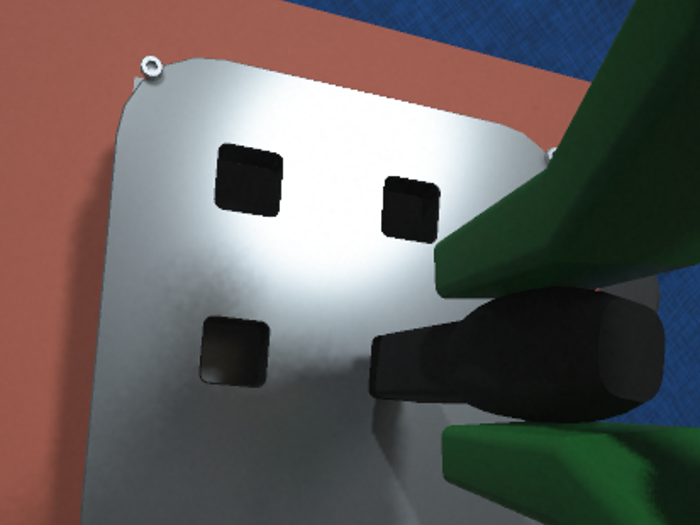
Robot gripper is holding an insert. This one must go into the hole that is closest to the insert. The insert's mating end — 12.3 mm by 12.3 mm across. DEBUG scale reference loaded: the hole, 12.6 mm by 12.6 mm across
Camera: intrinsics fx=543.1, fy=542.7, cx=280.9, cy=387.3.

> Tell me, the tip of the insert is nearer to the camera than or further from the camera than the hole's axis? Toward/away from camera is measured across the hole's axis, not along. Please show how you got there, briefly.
Tip at [402, 369], hole at [399, 369]
Gap along the axis ≈ 6.7 mm
Pushed straight in, it lands at [387, 370]
Its miss has a component of 11.9 px nearer to the camera
Scale that way ≈ 4.36 px/mm
Offset = 11.9 / 4.36 = 2.7 mm
=> Nearer
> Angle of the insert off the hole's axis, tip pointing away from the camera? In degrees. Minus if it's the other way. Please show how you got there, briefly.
If it were straight, the insert would be seen about 27° from end-on
It's seen about 38° from end-on
Its tail end leans 38 - 27 = 11° further from the camera, so its tip points nearer to the camera
=> -11
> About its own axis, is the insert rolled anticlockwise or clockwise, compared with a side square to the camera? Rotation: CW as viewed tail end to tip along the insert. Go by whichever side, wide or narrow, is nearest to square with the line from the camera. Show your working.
Across its tip, its midline runs from [398, 398] to [405, 340]
Square to the camera, that would run from [404, 398] to [399, 339]
So it's rolled about 13° clockwise
=> Clockwise
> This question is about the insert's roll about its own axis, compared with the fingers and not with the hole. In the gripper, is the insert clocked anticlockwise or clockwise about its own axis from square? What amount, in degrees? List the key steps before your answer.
Across its tip, its midline runs from [398, 398] to [405, 340]
Square in the fingers, that would run from [403, 398] to [400, 339]
So it's rolled about 11° clockwise
=> Clockwise, 11 degrees
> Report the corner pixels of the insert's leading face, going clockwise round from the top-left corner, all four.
[381, 334], [428, 345], [422, 402], [374, 394]
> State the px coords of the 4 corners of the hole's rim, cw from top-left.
[373, 336], [428, 342], [424, 401], [369, 396]
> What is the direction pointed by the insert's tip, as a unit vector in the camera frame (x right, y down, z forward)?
[-0.42, 0.02, 0.91]
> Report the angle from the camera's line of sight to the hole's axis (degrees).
26 degrees
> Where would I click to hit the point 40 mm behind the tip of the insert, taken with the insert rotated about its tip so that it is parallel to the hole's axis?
[545, 354]
